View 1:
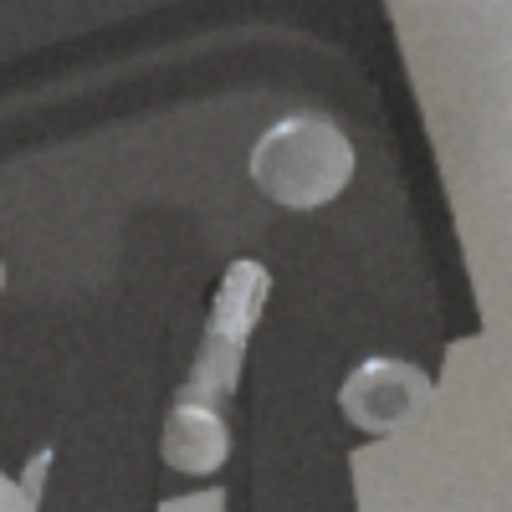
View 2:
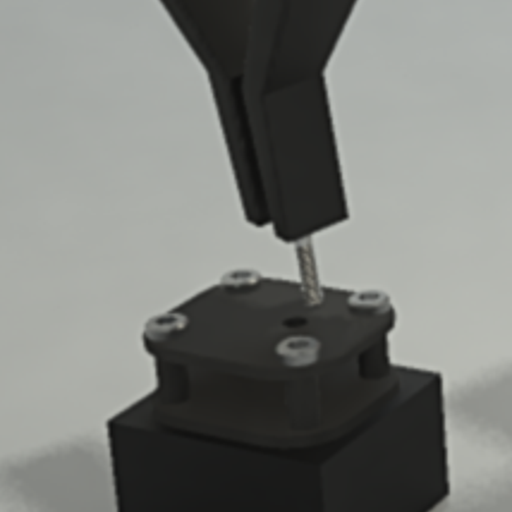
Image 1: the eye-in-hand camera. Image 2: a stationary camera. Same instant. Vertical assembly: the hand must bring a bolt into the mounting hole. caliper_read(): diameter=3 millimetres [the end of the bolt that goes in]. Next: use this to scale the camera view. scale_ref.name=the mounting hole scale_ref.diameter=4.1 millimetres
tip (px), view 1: [247, 279]
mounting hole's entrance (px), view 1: [230, 297]
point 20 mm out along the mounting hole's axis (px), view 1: [234, 487]
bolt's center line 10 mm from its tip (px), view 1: [219, 362]
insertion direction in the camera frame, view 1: [0.05, -0.50, 0.87]
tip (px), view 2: [314, 302]
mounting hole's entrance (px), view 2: [294, 322]
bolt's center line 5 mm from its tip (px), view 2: [308, 271]
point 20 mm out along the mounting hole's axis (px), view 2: [283, 202]
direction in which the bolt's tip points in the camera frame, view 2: [0.15, 0.97, 0.17]
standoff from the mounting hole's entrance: 2.6 mm
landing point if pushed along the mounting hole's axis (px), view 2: [315, 318]
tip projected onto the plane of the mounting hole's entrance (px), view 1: [246, 258]

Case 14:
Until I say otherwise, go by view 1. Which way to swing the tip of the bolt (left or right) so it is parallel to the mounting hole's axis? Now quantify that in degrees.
11.1 deg left

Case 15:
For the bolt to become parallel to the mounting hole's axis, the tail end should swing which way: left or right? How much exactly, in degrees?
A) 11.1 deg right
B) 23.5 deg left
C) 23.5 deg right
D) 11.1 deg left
A

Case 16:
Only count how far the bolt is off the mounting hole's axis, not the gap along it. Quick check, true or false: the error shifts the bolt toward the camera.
True

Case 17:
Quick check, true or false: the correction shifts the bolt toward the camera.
False

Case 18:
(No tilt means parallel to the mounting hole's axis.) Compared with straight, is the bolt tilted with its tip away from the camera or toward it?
It's tilted with its tip away from the camera.

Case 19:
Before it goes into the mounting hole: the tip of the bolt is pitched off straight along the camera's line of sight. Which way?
Away from the lens

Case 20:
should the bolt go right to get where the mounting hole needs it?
no

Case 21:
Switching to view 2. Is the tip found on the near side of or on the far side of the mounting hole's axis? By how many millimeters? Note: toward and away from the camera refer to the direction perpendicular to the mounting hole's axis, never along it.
0.9 mm to the far side
